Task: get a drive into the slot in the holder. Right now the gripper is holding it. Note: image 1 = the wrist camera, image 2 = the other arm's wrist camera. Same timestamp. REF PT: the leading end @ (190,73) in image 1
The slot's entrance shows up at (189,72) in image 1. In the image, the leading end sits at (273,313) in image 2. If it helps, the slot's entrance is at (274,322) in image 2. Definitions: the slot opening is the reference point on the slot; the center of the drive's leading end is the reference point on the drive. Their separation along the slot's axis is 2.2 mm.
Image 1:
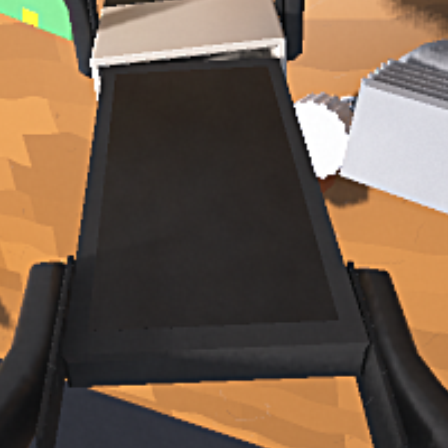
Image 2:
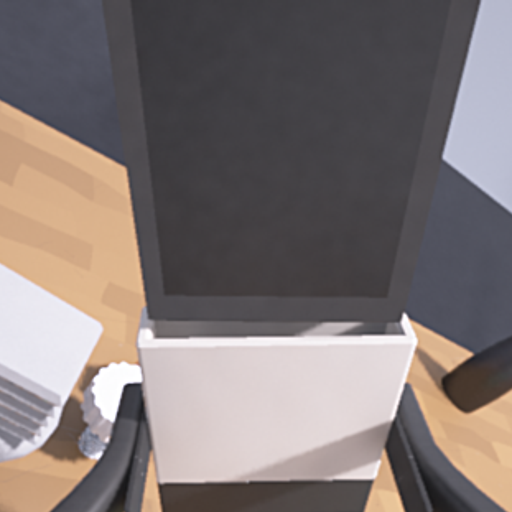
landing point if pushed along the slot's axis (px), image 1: (190,69)
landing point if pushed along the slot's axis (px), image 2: (272,324)

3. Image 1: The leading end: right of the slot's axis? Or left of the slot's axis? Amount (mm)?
0.4 mm right
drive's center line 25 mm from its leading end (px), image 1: (195,126)
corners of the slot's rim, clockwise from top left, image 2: (153,311), (391,308), (401,333), (149,336)
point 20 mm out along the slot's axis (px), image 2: (283,202)
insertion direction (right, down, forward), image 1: [0.01, -0.64, 0.77]

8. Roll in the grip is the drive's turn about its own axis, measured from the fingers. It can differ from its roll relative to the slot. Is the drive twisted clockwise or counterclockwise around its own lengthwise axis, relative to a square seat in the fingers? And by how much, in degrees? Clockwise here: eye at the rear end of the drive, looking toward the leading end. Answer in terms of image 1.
4 degrees counterclockwise

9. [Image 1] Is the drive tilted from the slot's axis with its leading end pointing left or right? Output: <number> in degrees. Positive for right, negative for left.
-1

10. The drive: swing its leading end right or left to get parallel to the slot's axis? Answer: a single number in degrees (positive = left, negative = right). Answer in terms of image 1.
-1
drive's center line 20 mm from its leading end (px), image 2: (279,188)

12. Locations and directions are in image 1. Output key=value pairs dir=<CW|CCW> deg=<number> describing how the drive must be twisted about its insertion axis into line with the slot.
dir=CCW deg=4

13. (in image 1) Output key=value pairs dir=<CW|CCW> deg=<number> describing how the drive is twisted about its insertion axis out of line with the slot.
dir=CW deg=4
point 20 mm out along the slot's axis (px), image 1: (190,111)

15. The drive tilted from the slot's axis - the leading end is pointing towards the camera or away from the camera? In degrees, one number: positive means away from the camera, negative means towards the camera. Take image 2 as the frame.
-1

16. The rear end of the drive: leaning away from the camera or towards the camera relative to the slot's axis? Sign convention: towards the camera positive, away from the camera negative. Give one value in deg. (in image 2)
-1
